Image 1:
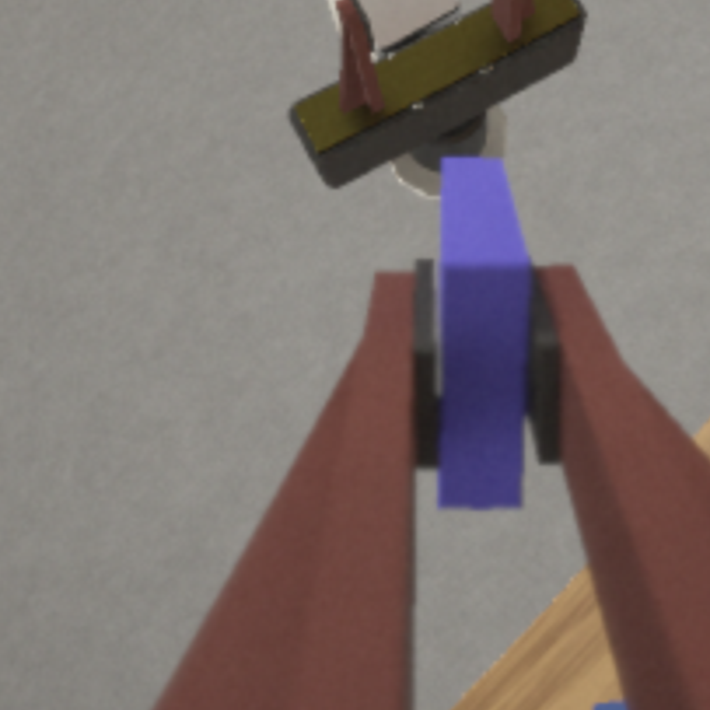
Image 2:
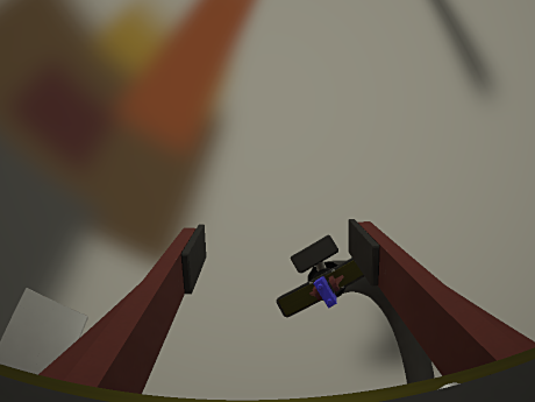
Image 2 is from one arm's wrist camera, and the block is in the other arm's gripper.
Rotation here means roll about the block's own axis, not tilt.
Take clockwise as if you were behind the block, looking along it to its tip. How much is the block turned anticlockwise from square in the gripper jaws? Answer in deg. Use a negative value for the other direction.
-2

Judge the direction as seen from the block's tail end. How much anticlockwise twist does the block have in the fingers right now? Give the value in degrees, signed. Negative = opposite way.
-2

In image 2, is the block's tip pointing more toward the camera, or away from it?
Toward

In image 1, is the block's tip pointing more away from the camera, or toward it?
Away
